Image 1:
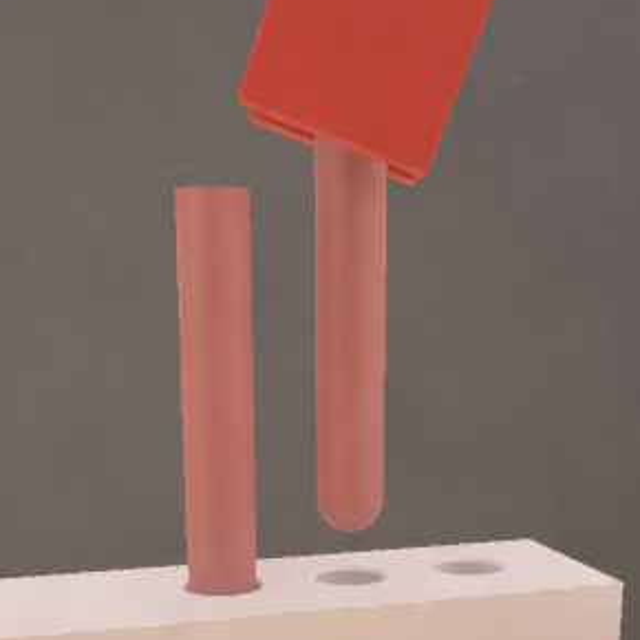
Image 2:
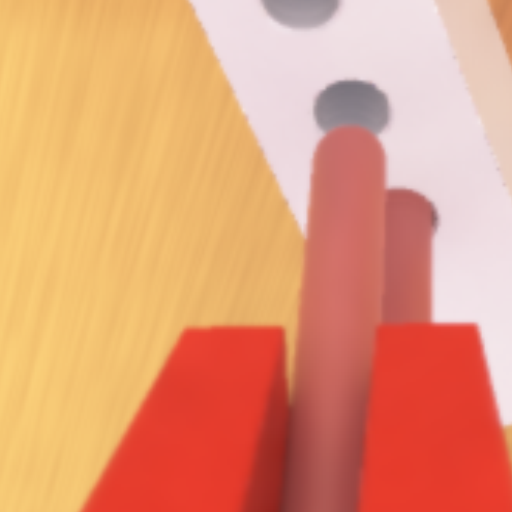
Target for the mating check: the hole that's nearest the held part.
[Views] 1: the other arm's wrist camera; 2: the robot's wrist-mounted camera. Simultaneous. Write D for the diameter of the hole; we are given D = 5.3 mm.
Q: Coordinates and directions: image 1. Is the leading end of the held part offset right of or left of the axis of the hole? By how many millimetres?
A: 0.0 mm
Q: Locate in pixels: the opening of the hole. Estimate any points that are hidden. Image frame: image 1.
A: [349, 575]
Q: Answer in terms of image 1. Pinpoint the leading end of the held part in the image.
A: [349, 530]
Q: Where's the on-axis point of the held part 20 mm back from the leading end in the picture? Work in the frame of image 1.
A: [350, 248]
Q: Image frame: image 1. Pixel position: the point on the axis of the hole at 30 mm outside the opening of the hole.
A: [350, 148]
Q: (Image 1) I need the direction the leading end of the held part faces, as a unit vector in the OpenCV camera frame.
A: [0.00, 0.96, 0.28]
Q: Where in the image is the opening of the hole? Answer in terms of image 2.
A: [351, 114]
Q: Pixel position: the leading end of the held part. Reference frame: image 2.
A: [350, 141]
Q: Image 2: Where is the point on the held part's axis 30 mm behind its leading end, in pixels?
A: [330, 459]
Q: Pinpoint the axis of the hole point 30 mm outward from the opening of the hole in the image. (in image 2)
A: [333, 414]
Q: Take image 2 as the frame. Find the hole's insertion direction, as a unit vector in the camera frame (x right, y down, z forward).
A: [0.00, -0.59, 0.81]
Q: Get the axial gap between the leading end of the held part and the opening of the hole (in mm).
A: 3.5 mm
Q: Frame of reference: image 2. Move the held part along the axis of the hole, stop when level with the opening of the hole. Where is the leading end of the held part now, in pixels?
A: [352, 113]
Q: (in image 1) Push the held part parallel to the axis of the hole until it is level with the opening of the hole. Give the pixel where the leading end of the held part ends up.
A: [349, 575]
